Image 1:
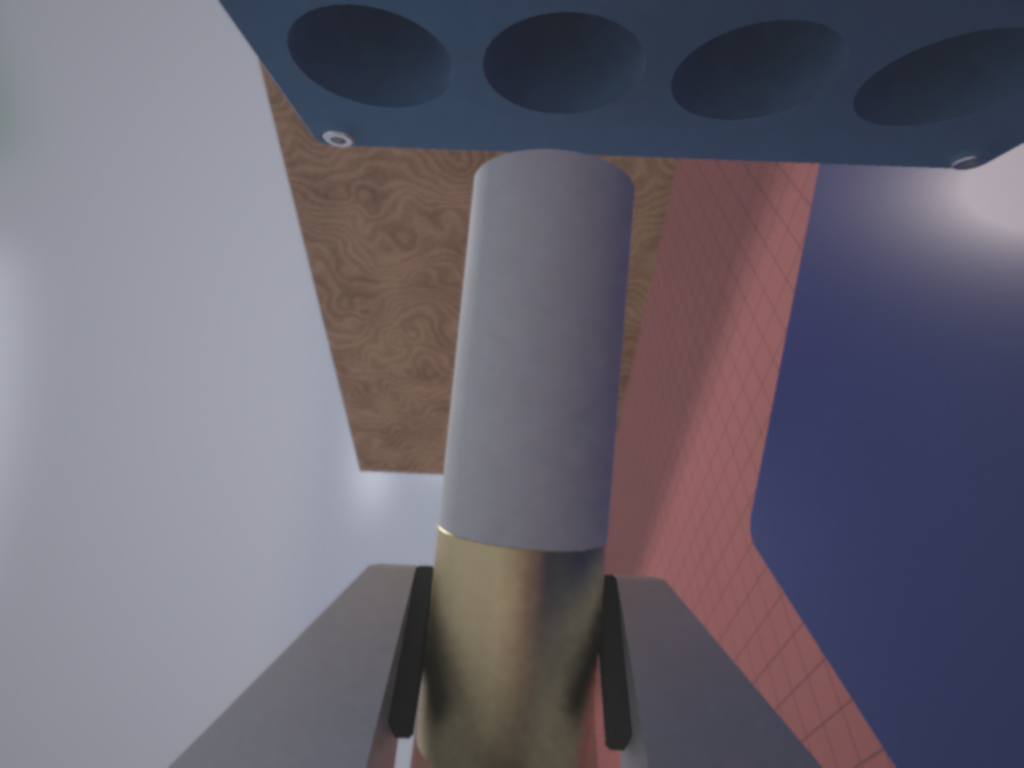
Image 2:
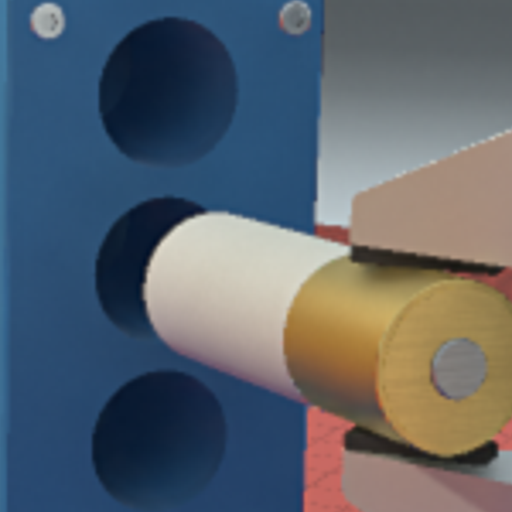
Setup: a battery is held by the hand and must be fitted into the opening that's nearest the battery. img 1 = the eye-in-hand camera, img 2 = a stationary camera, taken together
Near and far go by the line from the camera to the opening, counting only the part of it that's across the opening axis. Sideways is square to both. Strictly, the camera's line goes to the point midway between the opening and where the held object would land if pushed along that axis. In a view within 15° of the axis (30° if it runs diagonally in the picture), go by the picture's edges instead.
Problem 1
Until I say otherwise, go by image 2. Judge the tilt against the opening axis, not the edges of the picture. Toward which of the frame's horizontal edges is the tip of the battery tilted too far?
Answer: Toward the bottom edge
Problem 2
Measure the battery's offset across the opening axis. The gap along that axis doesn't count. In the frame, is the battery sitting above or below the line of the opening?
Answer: Above
